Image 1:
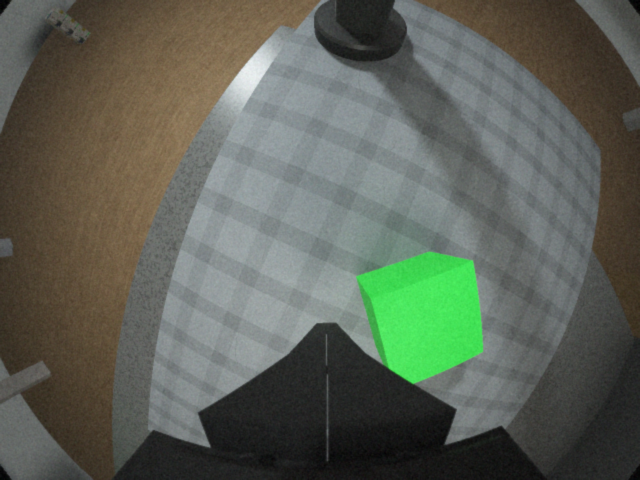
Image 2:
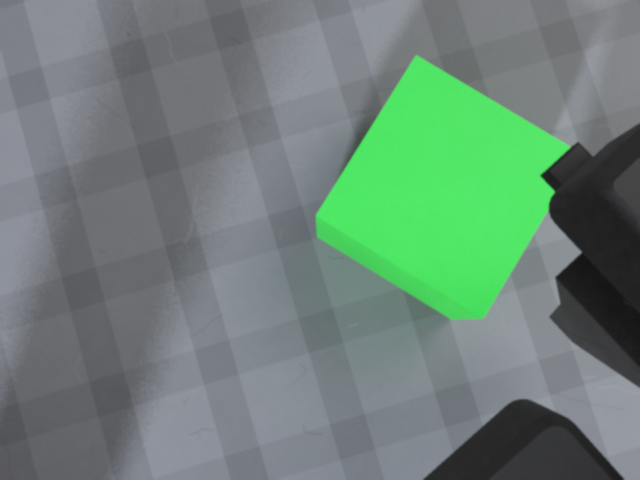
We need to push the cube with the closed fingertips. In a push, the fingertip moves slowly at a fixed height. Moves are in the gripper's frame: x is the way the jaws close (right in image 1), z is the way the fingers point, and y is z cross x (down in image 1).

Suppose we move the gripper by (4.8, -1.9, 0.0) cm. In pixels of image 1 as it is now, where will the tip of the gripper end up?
(401, 294)

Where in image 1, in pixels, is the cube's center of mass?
(417, 313)

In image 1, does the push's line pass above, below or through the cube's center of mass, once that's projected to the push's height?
Above it

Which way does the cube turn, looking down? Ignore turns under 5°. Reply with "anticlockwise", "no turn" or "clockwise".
clockwise

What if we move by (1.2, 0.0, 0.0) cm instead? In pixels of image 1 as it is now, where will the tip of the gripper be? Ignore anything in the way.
(346, 326)

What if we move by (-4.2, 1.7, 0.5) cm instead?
(265, 345)
